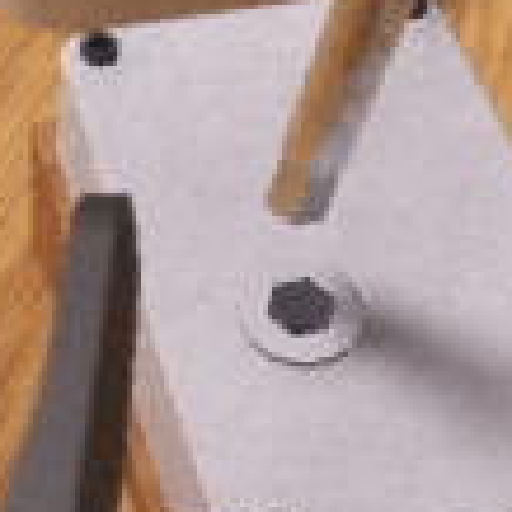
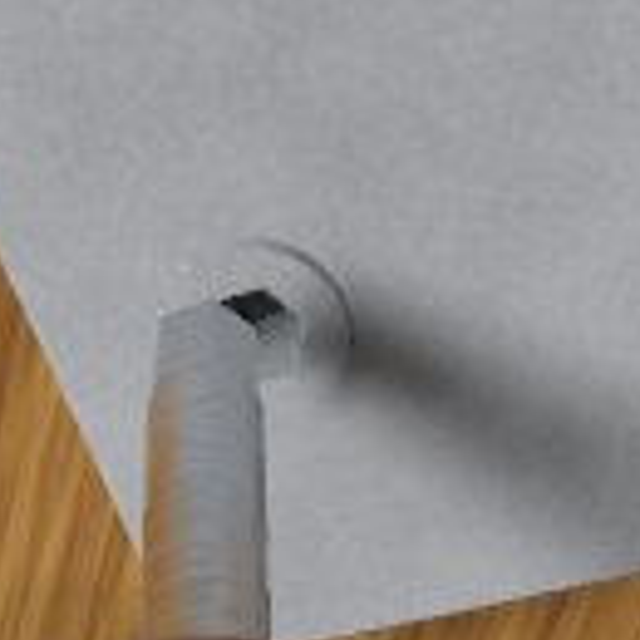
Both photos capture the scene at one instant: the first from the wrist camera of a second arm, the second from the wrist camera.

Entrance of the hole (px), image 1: (301, 306)
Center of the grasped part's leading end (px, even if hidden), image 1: (294, 203)
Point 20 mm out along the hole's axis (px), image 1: (323, 211)
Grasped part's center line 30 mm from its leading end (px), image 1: (358, 40)
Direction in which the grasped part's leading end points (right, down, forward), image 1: [-0.28, 0.72, 0.63]
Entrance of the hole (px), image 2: (252, 338)
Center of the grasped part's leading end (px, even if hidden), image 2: (204, 345)
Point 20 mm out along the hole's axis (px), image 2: (227, 476)
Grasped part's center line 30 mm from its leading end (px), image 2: (205, 565)
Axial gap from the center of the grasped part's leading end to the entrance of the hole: 12.5 mm
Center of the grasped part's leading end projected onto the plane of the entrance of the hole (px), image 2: (221, 262)
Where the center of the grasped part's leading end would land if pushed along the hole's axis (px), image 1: (282, 262)
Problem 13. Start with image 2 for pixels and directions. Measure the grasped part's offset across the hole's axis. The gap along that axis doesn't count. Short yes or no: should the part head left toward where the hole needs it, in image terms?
No
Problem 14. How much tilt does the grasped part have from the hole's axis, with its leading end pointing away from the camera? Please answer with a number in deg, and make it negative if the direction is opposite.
3
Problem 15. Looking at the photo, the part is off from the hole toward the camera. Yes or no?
Yes
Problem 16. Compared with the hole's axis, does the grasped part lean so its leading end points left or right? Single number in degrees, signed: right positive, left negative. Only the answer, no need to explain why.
-6
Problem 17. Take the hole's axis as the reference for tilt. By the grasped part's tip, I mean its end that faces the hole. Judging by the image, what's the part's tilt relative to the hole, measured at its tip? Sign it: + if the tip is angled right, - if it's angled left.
-6°
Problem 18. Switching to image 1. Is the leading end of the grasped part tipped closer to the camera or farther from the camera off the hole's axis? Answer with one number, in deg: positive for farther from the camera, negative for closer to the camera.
-3
